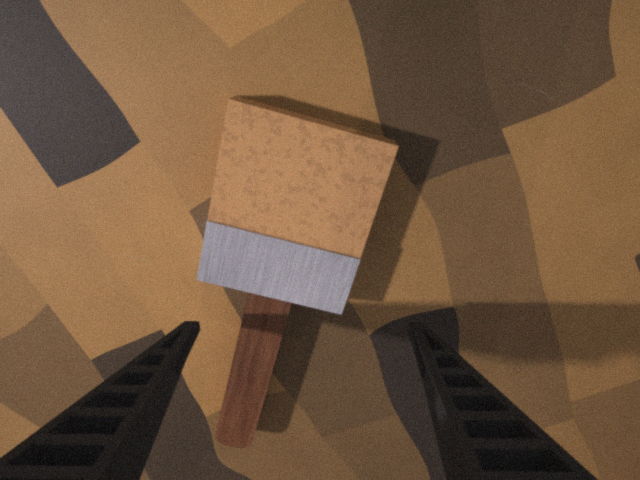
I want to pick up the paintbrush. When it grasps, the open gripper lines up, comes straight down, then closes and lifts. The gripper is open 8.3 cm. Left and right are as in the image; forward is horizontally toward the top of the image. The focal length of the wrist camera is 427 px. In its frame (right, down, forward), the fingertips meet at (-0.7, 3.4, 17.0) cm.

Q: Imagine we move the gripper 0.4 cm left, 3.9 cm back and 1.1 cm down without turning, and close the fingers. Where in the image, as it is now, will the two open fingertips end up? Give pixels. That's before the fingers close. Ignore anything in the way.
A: (207, 381) and (387, 383)

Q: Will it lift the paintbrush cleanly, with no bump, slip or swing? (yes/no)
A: yes
